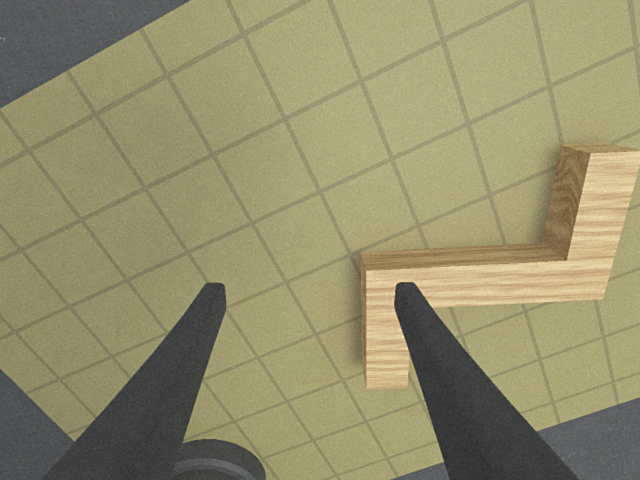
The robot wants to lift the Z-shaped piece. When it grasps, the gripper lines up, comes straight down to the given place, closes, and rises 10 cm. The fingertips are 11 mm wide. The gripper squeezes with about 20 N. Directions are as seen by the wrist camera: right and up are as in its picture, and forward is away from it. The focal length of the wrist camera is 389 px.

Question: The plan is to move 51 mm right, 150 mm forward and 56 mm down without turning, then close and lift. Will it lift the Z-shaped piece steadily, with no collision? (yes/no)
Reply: yes

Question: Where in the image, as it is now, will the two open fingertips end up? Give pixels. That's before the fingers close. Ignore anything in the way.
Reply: (354, 345) and (427, 345)

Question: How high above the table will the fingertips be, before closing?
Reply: 11 mm

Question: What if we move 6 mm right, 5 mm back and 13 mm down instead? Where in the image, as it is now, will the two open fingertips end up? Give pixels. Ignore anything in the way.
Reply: (243, 345) and (419, 344)

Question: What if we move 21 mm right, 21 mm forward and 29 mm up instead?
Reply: (300, 203) and (442, 203)

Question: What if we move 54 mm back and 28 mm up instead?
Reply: (141, 163) and (460, 165)

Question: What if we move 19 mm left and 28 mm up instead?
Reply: (161, 200) and (331, 200)

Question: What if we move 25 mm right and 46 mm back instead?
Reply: (302, 333) and (582, 331)

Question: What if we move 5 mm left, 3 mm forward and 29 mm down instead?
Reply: (212, 389) and (377, 388)

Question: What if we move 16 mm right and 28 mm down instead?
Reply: (281, 389) and (449, 387)

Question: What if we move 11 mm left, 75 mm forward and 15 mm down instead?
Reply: (241, 305) and (343, 304)
